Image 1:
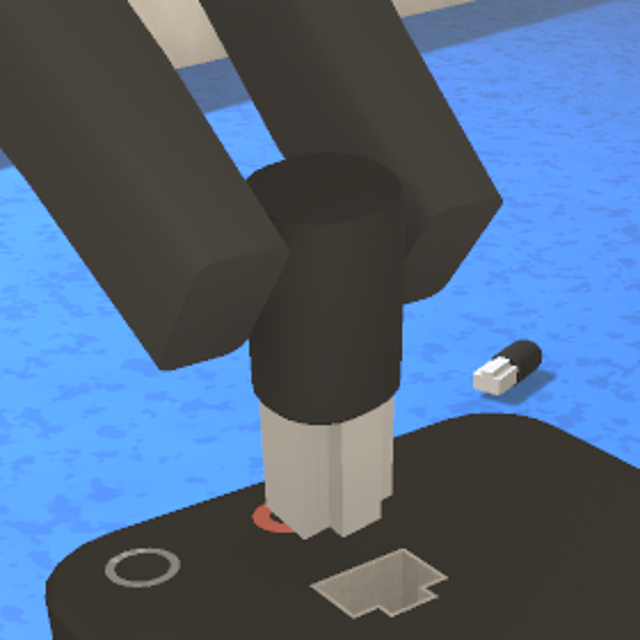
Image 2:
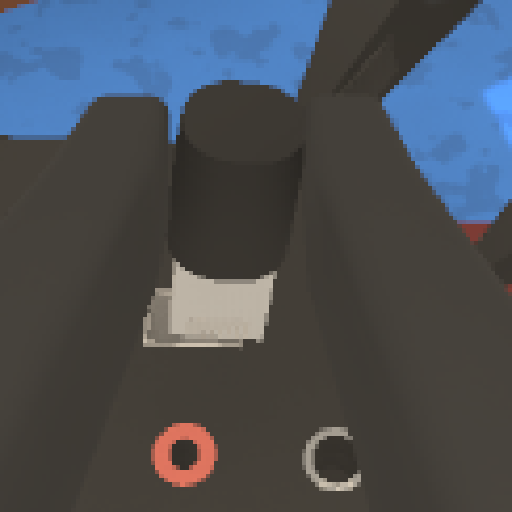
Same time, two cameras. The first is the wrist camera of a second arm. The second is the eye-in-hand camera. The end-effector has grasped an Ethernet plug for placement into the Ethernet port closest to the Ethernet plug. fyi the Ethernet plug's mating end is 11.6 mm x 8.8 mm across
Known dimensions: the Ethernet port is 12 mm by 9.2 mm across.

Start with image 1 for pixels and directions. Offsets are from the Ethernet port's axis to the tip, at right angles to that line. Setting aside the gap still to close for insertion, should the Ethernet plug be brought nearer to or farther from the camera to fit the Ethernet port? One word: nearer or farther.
nearer
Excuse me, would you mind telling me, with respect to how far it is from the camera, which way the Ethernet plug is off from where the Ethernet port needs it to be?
Too far from the camera
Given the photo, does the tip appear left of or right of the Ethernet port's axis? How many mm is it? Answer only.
Left, 5.2 mm
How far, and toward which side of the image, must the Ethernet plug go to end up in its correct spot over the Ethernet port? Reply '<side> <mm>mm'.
right 5.2mm
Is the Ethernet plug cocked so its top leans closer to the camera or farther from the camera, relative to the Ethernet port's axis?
Closer
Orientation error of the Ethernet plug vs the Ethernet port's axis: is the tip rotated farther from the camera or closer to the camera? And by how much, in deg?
Farther, 11°
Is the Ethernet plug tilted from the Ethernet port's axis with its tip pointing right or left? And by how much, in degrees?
Left, 1°
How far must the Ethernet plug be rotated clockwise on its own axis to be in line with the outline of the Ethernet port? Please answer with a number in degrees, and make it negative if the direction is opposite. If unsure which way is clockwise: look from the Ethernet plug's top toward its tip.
2
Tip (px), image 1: (329, 502)
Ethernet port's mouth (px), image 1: (379, 581)
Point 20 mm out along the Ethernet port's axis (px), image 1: (378, 415)
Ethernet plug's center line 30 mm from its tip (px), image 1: (324, 244)
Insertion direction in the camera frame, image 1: [-0.03, 0.83, 0.56]
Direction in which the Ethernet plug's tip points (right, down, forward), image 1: [-0.06, 0.70, 0.71]
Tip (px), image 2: (216, 316)
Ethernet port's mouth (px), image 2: (194, 318)
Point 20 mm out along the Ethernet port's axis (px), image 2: (187, 243)
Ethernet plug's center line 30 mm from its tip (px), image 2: (239, 154)
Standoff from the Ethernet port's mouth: 9.3 mm
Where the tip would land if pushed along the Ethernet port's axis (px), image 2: (218, 348)
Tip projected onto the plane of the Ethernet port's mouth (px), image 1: (332, 576)
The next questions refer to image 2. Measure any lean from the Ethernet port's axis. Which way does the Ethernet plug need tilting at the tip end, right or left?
Right
